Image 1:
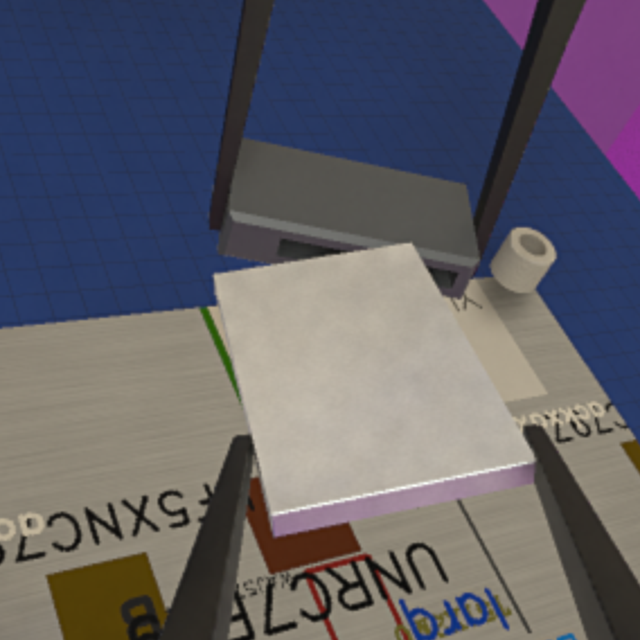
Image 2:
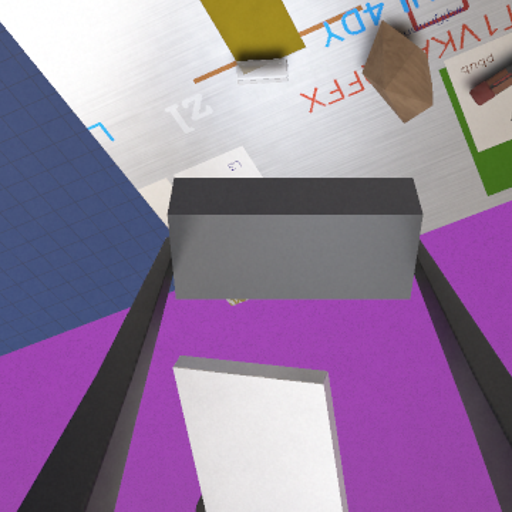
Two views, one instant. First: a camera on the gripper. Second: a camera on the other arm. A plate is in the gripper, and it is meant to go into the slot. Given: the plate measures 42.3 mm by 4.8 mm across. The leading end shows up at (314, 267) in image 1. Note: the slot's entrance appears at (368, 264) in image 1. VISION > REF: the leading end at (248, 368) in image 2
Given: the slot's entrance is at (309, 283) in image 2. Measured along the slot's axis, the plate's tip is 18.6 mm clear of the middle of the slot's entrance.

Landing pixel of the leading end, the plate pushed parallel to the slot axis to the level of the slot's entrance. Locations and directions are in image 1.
(314, 211)
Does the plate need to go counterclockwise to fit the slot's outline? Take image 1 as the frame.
No
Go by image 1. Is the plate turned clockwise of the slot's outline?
No.
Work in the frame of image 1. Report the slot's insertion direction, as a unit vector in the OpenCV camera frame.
[-0.03, -0.63, 0.78]
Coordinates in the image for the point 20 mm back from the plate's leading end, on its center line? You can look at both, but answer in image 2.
(259, 428)
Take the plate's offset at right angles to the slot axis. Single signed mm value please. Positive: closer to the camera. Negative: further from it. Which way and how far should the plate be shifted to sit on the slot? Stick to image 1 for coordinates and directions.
-16
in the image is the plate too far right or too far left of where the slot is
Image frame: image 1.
too far left
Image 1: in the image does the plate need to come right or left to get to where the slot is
right
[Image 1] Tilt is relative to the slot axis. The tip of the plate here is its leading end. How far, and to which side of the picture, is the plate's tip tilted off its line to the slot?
12° to the left
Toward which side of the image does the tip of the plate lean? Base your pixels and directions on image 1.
Left
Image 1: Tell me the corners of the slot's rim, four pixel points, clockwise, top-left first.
(281, 238), (459, 272), (451, 289), (275, 255)
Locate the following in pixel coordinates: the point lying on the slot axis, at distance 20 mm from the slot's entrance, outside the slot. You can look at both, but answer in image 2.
(307, 334)
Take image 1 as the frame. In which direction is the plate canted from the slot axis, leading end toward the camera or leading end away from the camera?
Away
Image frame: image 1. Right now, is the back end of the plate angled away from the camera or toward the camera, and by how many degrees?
Toward the camera, 11 degrees
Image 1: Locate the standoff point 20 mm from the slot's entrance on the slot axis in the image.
(372, 325)
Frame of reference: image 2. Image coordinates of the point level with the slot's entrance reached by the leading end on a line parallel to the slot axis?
(246, 321)
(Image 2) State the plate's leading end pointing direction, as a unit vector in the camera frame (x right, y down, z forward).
[-0.14, -0.94, -0.31]
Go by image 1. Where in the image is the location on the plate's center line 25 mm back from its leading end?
(341, 333)
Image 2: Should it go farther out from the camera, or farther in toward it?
Farther out from the camera, 12 mm.
